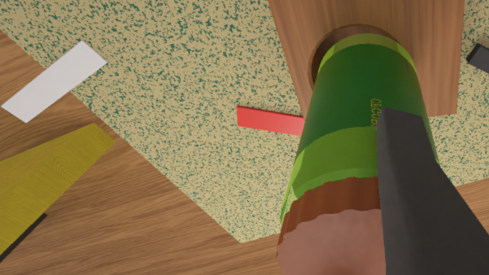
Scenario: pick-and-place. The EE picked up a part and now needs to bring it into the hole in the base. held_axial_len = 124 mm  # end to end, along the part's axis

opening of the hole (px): [359, 76]
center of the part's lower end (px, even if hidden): [367, 81]
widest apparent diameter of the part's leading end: 91 px
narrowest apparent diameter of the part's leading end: 82 px
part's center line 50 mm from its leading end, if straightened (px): [368, 125]
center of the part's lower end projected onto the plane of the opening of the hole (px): [367, 74]
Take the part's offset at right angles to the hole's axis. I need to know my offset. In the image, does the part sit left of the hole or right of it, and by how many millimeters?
Right of it, 5 mm
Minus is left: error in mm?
5 mm
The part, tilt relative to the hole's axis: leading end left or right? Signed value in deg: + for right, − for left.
+1
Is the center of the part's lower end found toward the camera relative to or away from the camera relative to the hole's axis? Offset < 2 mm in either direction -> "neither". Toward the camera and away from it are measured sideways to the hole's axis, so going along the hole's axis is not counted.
neither
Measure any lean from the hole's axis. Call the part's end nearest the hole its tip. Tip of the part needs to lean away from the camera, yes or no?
Yes
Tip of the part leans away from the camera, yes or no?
No
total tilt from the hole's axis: 2°
